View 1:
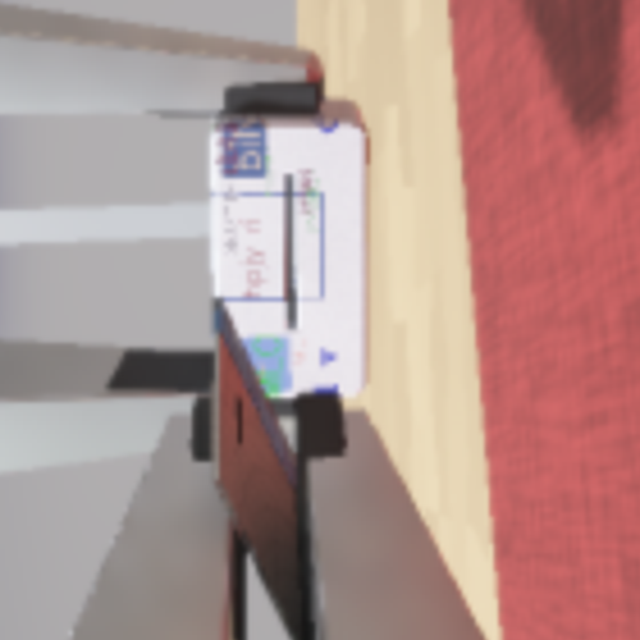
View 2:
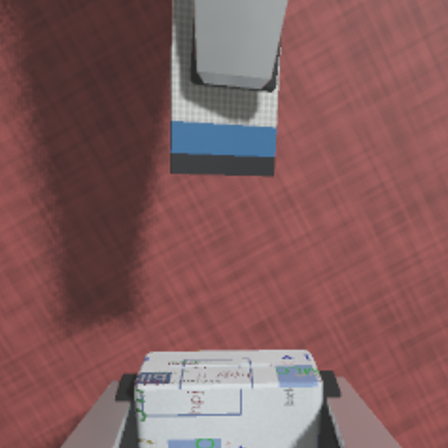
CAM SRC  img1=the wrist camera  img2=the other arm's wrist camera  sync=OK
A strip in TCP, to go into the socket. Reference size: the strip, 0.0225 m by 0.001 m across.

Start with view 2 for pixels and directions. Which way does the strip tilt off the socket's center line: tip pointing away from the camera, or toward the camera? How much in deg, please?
Toward, 1°
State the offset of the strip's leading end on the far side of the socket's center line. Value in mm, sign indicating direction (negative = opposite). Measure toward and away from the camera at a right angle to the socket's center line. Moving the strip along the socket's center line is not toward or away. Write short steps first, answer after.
View 2: tip at (223, 175), socket at (220, 366)
View 1: tip at (256, 381), socket at (291, 252)
Let g be the gap along the axis, d the offset away from view 2's camera, and s the offset to the right in view 2
s ≈ 1.3 mm
In view 2 it looks 38.8 mm out along the axis: 0.93 g + 0.37 d = 38.8
In view 1 it looks -5.3 mm across the axis (right is positive): 1.0 d - 0.07 s = -5.3
Solving: g = 43.8 mm, d = -5.2 mm
Answer: -5.2
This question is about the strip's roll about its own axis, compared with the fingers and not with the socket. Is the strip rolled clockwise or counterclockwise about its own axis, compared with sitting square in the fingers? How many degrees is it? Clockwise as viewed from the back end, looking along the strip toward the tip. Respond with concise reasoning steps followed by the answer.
Across its tip, its midline runs from (170, 173) to (273, 176)
Square in the fingers, that would run from (168, 172) to (278, 177)
So it's rolled about 21° counterclockwise
Answer: Counterclockwise, 21°
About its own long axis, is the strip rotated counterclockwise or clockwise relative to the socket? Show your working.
Across its tip, its midline runs from (170, 173) to (273, 176)
Matched to the socket, that would run from (168, 172) to (278, 177)
So it's rolled about 22° counterclockwise
Answer: Counterclockwise
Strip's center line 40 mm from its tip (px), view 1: (267, 582)
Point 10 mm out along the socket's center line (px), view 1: (293, 275)
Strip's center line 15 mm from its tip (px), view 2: (226, 97)
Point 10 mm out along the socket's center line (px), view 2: (220, 325)
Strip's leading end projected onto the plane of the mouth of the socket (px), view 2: (226, 374)
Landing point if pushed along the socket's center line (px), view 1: (254, 262)
